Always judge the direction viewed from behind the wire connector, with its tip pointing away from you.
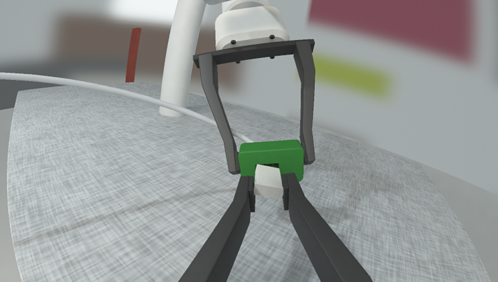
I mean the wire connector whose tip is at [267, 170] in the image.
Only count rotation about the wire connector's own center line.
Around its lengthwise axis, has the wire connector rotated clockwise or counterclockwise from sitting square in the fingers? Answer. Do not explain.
clockwise
